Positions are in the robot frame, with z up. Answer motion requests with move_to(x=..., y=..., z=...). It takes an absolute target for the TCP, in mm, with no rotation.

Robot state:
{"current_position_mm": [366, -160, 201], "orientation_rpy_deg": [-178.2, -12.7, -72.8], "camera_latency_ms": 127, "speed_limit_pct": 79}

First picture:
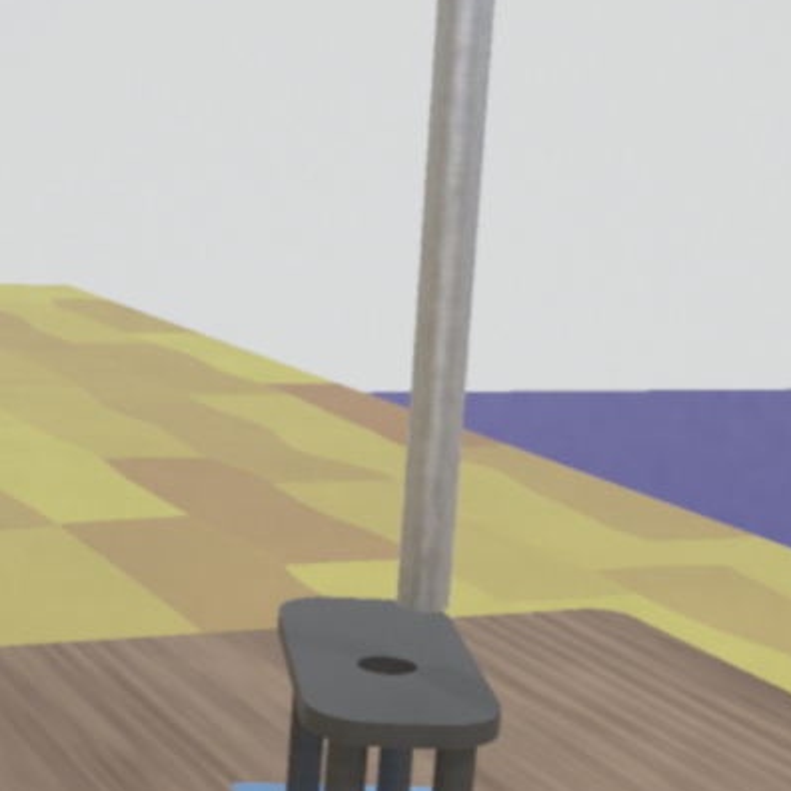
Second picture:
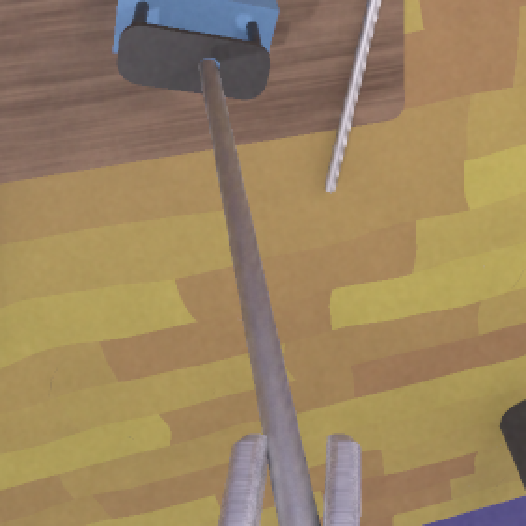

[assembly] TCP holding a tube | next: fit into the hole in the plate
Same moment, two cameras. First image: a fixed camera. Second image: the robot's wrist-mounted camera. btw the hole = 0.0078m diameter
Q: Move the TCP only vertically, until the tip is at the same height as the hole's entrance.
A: move_to(x=366, y=-160, z=193)
